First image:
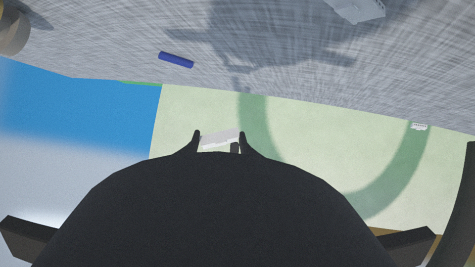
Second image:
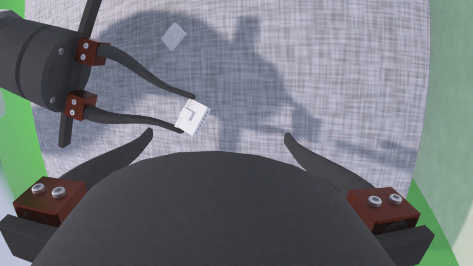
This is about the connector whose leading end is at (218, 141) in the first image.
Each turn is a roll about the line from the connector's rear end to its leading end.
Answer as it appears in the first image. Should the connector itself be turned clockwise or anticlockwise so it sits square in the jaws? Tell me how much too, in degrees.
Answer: 16° clockwise

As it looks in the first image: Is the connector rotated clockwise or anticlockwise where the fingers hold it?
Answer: anticlockwise
